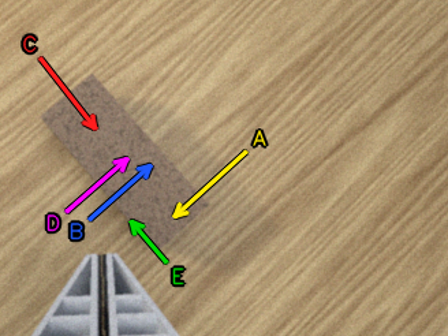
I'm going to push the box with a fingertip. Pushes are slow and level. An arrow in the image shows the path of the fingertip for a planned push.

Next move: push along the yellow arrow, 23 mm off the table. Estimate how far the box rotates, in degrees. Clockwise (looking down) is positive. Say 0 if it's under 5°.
26
